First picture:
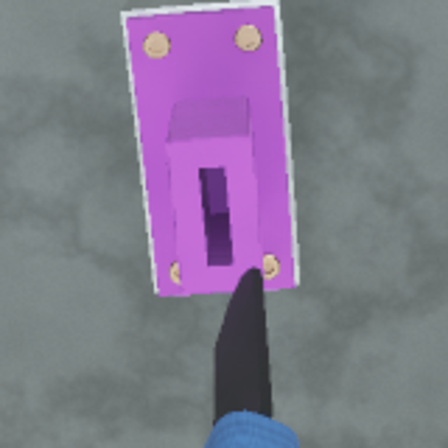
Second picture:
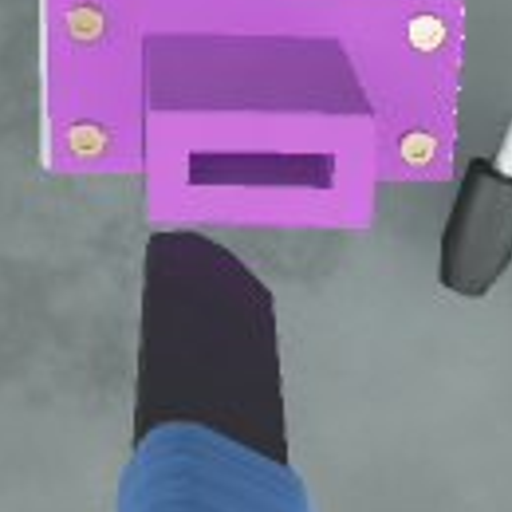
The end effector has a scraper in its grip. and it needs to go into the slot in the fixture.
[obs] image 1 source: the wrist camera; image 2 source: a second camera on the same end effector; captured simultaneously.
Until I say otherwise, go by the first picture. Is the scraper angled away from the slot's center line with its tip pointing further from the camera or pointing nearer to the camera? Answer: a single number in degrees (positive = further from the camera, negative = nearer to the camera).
-2
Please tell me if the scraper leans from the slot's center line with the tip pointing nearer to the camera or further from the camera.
Nearer
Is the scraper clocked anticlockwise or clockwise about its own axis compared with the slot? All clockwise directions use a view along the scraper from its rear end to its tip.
Clockwise
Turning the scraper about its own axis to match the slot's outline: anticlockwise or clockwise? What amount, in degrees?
Anticlockwise, 27°
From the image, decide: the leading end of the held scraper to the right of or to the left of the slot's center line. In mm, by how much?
Right, 3.5 mm
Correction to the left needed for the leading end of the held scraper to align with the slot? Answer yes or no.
Yes
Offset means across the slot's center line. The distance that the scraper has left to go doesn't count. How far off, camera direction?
7.0 mm too far from the camera.
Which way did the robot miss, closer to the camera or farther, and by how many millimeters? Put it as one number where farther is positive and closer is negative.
+7.0 mm
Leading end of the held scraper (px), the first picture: (237, 289)
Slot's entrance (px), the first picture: (216, 217)
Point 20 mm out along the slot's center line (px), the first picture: (215, 253)
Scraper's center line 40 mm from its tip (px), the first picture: (240, 404)
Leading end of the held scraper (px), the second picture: (208, 242)
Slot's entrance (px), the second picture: (261, 169)
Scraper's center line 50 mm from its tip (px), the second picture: (212, 453)
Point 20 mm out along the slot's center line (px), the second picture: (275, 228)
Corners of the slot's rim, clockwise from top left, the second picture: (188, 150), (334, 154), (332, 188), (187, 185)
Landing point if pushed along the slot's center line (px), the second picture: (201, 189)
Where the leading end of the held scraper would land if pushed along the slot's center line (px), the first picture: (236, 255)
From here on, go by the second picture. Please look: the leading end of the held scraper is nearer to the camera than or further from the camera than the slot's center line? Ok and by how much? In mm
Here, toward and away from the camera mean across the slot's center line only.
Further, 1.4 mm
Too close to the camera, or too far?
Too far.
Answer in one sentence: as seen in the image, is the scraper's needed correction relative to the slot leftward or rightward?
Its needed correction is rightward.
